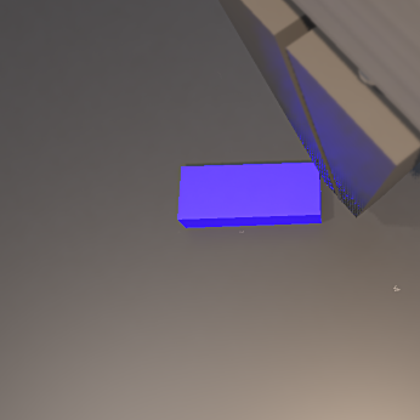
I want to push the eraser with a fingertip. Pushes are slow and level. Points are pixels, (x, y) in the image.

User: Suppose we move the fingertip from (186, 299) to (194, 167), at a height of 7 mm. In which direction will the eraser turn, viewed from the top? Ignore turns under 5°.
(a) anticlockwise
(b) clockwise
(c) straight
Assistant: b
